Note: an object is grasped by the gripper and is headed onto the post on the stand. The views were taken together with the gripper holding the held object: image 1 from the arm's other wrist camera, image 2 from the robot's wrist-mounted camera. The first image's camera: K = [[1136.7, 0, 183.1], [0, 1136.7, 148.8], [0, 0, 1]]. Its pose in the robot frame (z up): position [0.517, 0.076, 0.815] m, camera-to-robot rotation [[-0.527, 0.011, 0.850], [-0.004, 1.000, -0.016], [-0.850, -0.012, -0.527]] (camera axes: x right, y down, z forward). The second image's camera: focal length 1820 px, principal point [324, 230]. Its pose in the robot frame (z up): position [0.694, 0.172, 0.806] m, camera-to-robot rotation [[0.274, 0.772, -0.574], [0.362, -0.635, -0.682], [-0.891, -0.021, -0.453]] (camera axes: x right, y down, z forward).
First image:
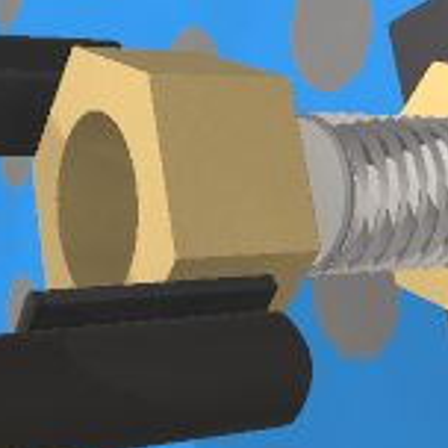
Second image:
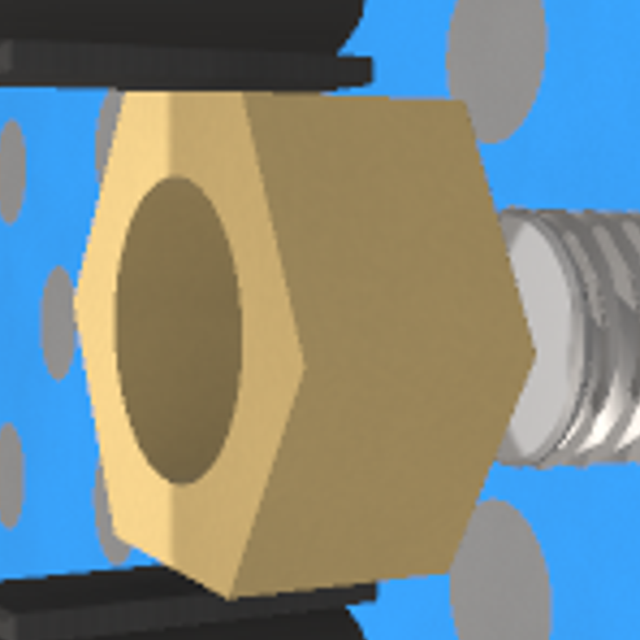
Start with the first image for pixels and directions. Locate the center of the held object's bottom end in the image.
[229, 202]
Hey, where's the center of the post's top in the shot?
[295, 193]
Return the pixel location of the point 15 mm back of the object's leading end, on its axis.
[111, 206]
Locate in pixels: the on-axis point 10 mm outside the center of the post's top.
[226, 194]
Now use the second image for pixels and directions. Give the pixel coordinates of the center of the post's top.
[504, 337]
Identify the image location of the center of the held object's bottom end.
[388, 322]
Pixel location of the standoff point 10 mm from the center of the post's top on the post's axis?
[387, 338]
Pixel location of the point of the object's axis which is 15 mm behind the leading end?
[200, 329]
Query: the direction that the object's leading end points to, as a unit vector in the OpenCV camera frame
[0.87, 0.00, 0.49]
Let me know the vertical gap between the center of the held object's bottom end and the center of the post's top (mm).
10.0 mm
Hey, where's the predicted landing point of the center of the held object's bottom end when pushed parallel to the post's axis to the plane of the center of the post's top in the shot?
[506, 322]
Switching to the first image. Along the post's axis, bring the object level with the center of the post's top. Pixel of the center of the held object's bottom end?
[299, 201]
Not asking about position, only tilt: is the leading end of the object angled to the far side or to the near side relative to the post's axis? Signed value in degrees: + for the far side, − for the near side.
-3
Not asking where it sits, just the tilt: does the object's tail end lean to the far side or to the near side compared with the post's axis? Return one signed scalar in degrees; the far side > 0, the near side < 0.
+3
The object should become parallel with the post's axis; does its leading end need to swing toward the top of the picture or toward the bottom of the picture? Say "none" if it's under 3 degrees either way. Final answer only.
none
